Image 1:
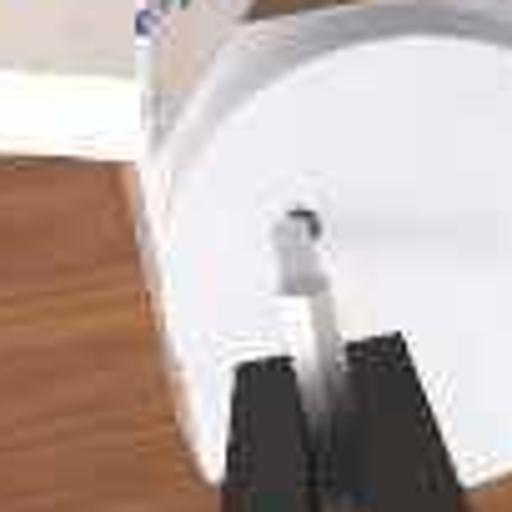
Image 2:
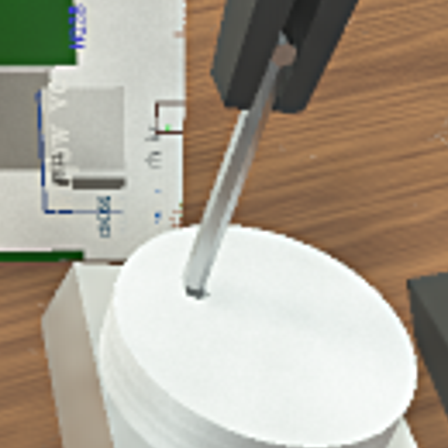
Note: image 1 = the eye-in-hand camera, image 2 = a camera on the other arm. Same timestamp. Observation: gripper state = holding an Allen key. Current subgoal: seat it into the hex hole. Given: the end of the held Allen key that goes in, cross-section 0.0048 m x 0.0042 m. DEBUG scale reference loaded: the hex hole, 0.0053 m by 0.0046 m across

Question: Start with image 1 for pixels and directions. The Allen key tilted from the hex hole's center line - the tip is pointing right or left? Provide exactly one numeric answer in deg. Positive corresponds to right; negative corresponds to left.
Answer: -1
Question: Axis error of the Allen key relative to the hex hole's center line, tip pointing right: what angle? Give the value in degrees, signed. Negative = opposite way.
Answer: -1
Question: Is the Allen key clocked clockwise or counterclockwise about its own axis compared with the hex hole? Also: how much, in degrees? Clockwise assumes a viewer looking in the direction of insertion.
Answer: Unclear from this view: somewhere between 25° clockwise and 6° counterclockwise. A closer look or another angle would help.
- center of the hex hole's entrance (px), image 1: [299, 227]
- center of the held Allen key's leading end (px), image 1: [291, 232]
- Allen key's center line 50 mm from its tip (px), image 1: [339, 460]
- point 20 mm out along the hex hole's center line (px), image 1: [313, 305]
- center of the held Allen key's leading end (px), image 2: [192, 282]
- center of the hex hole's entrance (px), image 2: [196, 290]
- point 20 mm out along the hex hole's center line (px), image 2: [224, 209]
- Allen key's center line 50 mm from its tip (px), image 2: [273, 63]
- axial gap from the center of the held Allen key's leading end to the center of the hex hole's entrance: 0.2 cm
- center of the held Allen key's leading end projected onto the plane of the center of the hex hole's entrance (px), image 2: [190, 289]
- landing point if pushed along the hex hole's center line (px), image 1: [290, 226]
